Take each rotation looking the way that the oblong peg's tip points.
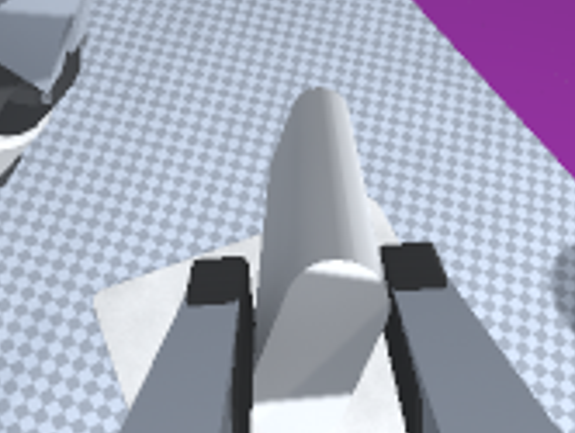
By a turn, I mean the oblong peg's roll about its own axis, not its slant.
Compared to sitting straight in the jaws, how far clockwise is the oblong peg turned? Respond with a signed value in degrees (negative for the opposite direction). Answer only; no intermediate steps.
25
